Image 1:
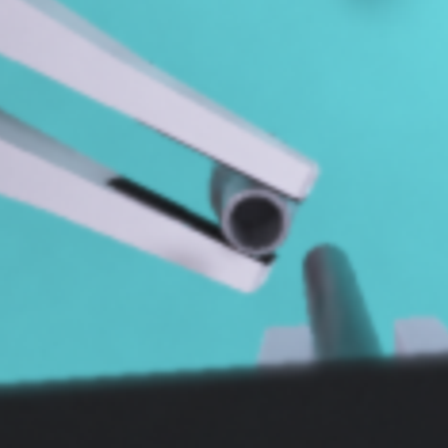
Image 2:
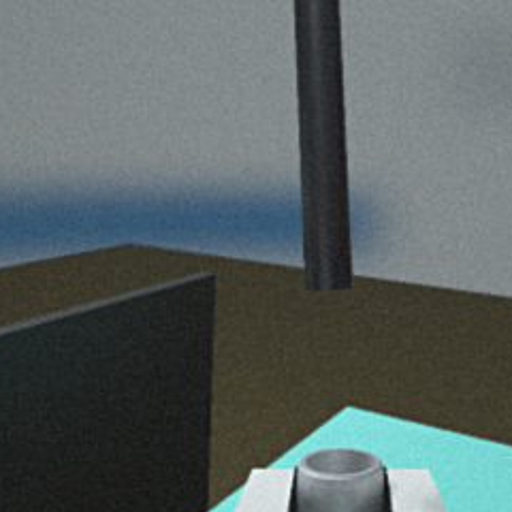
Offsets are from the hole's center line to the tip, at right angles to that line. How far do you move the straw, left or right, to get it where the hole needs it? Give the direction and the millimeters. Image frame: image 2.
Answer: 2.0 mm right
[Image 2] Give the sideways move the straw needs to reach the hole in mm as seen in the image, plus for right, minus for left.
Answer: +2.0 mm
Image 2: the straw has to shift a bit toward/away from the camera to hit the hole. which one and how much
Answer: toward, 12.9 mm
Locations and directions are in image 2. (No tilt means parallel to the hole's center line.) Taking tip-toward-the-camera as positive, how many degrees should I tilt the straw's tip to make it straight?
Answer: 3 degrees
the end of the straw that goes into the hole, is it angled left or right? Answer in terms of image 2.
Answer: right
